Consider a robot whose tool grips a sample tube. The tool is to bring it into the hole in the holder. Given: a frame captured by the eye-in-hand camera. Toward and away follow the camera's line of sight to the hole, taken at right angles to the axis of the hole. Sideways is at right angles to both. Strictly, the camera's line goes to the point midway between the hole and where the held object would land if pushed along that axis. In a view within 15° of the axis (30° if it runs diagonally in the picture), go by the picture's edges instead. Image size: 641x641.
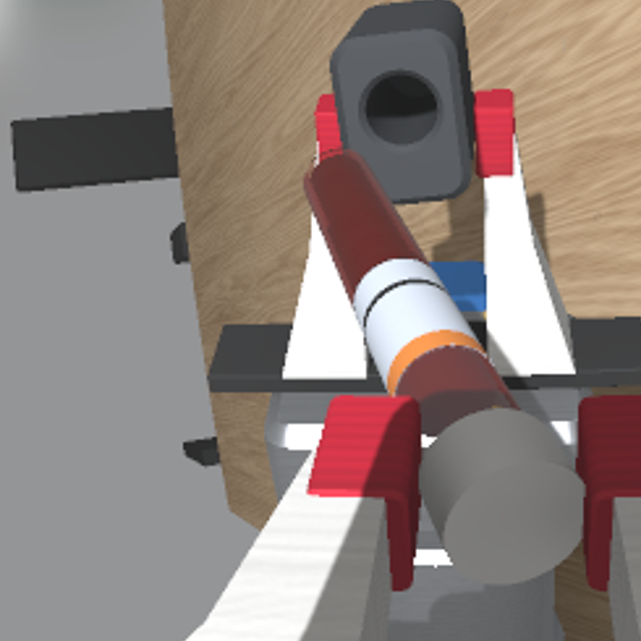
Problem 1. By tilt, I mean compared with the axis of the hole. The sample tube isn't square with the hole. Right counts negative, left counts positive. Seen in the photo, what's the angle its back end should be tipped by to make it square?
17°
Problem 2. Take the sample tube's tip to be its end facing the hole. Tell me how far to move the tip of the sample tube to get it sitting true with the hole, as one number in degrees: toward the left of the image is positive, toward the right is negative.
-17°
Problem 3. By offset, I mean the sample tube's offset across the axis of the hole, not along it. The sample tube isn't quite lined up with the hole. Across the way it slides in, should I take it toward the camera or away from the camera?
toward
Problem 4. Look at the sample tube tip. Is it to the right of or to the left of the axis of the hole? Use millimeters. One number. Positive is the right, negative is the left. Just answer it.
-6.3
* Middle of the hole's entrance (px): (400, 111)
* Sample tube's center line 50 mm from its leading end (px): (400, 303)
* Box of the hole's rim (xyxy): [364, 76, 437, 146]
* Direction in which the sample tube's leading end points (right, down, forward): [-0.32, -0.33, 0.89]
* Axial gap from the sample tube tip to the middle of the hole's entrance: 36.2 mm
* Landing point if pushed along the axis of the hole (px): (362, 125)
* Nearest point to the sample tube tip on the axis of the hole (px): (382, 163)
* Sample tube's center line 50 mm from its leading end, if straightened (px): (284, 298)
